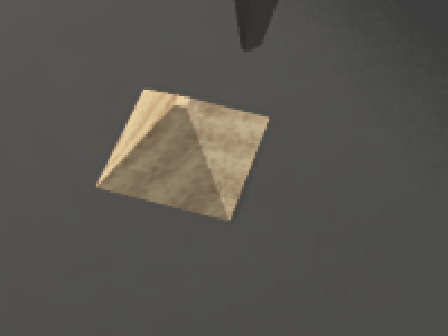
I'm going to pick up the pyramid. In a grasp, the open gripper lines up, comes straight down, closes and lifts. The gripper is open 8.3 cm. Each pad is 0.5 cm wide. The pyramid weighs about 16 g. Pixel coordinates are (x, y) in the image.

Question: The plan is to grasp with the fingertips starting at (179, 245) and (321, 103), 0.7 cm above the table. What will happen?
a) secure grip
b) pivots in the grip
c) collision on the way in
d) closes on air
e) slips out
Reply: d
